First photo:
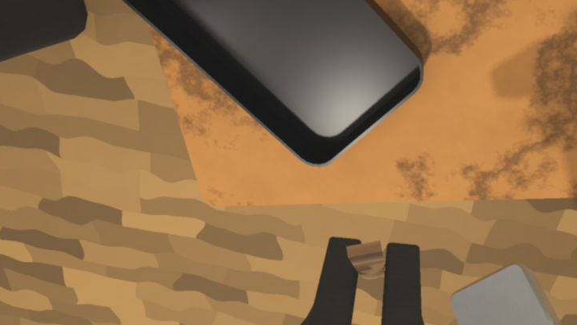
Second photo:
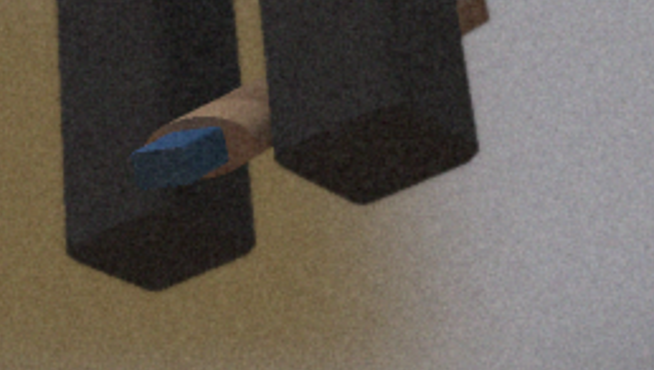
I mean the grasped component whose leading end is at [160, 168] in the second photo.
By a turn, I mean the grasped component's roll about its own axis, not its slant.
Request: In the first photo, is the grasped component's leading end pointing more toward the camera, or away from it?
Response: Away
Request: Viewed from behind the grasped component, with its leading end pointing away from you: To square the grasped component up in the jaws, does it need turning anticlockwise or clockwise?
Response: Clockwise
